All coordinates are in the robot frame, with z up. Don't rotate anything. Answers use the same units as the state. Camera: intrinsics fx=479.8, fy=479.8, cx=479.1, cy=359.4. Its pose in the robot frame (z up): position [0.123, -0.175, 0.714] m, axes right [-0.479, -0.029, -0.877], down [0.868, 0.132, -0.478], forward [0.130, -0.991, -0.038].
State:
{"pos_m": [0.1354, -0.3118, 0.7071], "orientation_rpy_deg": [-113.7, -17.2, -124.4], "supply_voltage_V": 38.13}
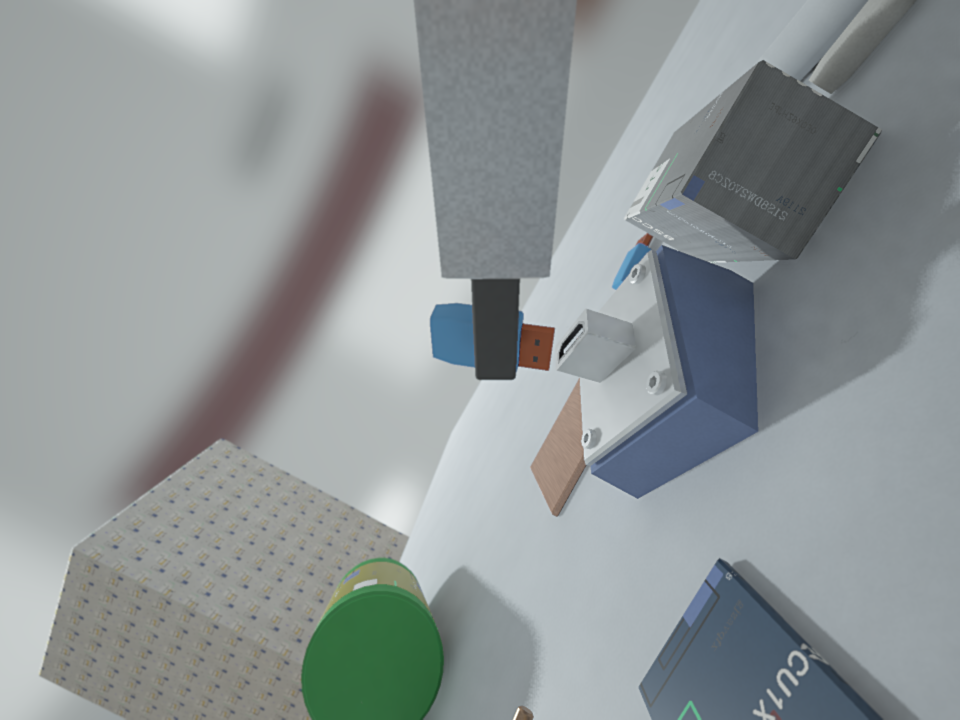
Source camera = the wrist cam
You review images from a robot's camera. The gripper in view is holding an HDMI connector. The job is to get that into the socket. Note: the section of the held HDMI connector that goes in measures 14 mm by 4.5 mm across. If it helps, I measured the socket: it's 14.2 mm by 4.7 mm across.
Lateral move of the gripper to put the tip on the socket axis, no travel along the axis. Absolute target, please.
[0.1323, -0.3147, 0.7084]
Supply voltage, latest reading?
38.13 V
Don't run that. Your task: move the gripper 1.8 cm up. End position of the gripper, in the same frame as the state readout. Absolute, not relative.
[0.1354, -0.3118, 0.7251]
